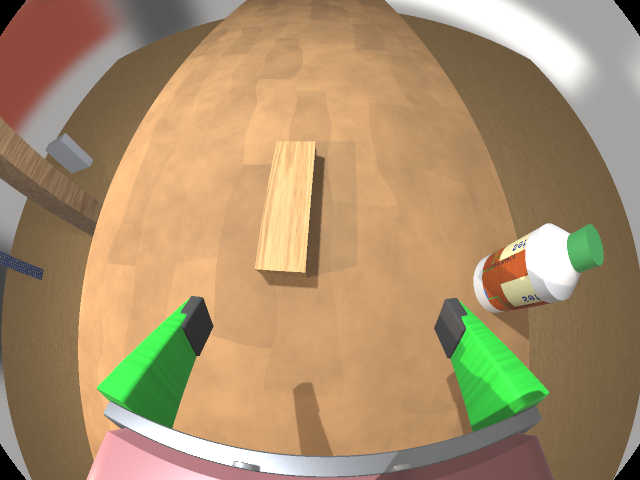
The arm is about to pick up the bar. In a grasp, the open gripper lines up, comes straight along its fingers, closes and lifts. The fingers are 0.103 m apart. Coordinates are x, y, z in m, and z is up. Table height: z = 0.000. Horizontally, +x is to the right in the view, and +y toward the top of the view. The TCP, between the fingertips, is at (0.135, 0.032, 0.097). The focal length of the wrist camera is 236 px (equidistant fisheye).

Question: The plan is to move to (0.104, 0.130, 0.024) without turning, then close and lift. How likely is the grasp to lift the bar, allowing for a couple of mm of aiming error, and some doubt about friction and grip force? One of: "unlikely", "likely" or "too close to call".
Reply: too close to call

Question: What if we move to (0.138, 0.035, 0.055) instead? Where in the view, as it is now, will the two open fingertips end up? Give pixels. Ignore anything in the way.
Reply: (244, 311) and (411, 312)

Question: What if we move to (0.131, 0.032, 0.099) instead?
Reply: (199, 311) and (431, 315)

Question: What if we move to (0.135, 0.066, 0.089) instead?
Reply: (223, 245) and (424, 246)

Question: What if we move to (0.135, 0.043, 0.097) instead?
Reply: (211, 286) and (436, 288)
